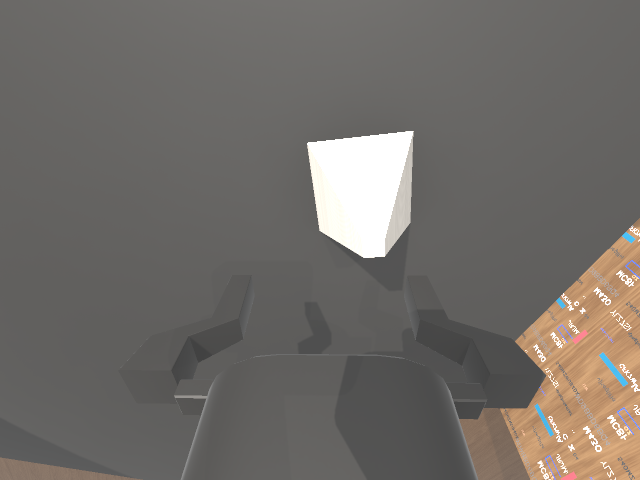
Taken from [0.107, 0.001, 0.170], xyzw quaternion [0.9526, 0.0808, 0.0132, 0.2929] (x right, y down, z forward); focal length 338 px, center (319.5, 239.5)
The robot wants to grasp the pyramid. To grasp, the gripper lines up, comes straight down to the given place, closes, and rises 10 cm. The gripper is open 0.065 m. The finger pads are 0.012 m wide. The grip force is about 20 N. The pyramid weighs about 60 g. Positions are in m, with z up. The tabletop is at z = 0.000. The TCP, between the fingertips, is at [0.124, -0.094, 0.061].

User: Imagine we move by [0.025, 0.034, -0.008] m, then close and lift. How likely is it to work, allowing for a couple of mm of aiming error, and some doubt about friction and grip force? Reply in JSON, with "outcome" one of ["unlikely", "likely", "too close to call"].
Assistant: {"outcome": "too close to call"}

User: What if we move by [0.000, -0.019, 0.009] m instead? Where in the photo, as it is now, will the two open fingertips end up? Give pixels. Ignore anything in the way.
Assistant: [247, 330] and [396, 331]

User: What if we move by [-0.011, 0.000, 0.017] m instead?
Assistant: [216, 311] and [385, 312]

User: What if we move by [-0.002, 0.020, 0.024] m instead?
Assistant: [236, 287] and [431, 288]
